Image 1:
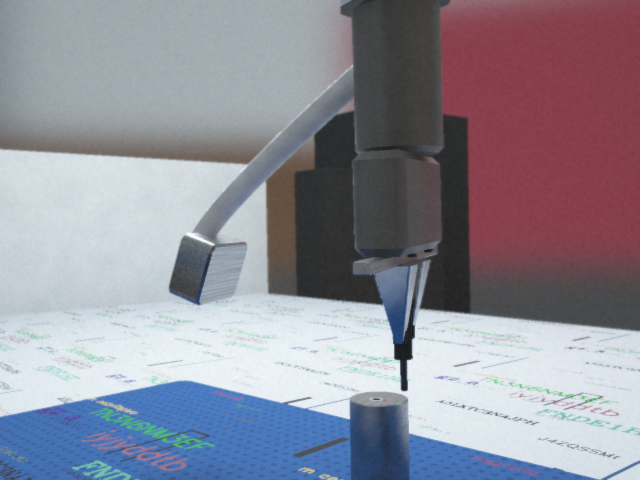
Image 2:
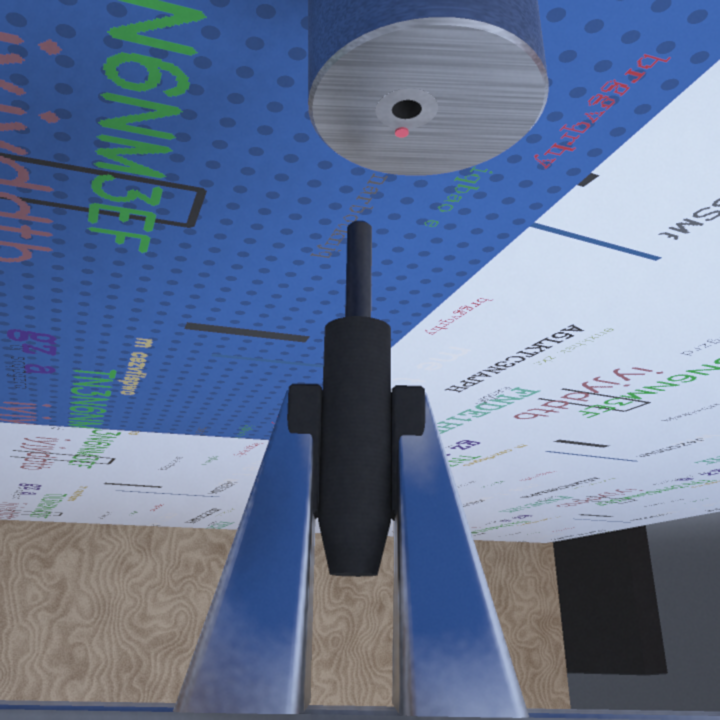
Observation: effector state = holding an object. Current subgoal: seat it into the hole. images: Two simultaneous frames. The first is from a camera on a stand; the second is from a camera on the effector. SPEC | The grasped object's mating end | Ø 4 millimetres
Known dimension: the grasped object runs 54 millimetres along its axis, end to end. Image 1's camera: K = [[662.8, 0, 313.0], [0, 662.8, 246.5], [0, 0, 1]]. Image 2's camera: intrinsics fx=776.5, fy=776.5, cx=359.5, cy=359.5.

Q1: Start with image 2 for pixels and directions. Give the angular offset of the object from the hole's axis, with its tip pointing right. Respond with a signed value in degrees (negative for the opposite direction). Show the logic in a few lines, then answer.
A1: Tip at x=359, y=224
50 mm back along its center line: x=354, y=544
If it were straight, that would be at x=368, y=544
The difference has a component of 14.6 px left
At about 7.27 px/mm, that's 14.6 / 7.27 = 2.0 mm
Its tail end leans asin(2.0 / 50) = 2° that way, so its tip points right
Final answer: 2

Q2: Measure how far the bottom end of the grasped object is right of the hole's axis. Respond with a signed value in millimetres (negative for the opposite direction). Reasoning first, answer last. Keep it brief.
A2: Tip at x=359, y=224, hole at x=406, y=109
Gap along the axis ≈ 7.7 mm
Pushed straight in, it lands at x=358, y=182
Its miss has a component of 50.9 px left
Scale that way ≈ 6.59 px/mm
Offset = 50.9 / 6.59 = 7.7 mm
Final answer: -7.7

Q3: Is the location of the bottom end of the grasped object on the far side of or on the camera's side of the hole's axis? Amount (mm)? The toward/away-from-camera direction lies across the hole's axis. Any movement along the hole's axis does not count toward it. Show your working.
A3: Image 2: tip at x=359, y=224, hole at x=406, y=109
Image 1: tip at x=404, y=390, hole at x=376, y=399
Let g be the gap along the axis, d the offset away from image 2's camera, and s the offset to the right in image 2
s ≈ -7.7 mm
In image 2 it looks 16.9 mm out along the axis: 0.79 g + 0.61 d + 0.03 s = 16.9
In image 1 it looks 15.3 mm across the axis (right is positive): 0.96 d + 0.27 s = 15.3
Solving: g = 7.7 mm, d = 18.1 mm
Final answer: far side, 18.1 mm
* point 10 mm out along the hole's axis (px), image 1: x=376, y=381
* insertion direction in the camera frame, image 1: [0.02, 1.00, 0.02]
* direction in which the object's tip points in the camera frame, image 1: [0.03, 1.00, 0.06]
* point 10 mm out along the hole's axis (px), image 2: x=410, y=170
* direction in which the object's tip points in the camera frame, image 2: [0.02, -0.94, 0.34]
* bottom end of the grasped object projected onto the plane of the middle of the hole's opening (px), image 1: x=404, y=405
